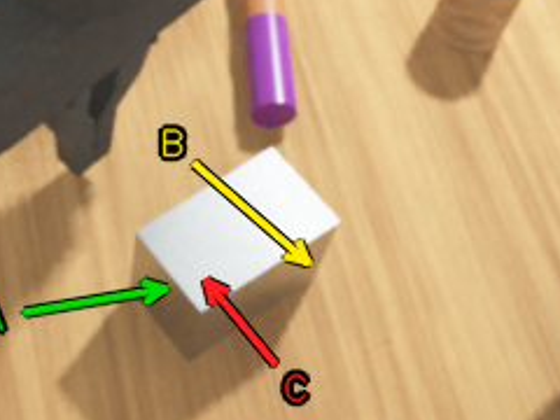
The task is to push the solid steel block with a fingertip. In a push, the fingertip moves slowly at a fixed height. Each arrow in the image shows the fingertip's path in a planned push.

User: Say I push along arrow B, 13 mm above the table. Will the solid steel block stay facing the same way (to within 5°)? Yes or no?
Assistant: No
